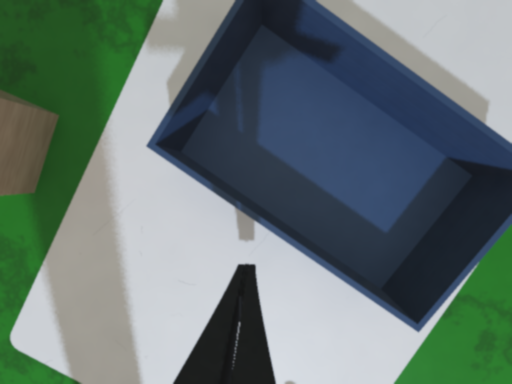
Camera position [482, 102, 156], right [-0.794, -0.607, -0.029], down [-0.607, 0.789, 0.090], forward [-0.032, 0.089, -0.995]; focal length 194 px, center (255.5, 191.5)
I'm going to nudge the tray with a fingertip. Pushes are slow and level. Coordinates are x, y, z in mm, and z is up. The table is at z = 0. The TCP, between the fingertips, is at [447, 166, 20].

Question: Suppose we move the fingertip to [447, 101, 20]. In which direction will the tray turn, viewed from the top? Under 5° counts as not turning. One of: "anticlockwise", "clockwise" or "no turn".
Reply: no turn

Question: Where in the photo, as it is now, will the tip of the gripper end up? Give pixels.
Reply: [303, 203]

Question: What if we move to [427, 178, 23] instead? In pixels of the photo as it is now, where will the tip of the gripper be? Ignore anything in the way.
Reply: [257, 303]

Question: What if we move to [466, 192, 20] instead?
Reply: [205, 284]

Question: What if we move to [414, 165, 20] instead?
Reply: [282, 299]
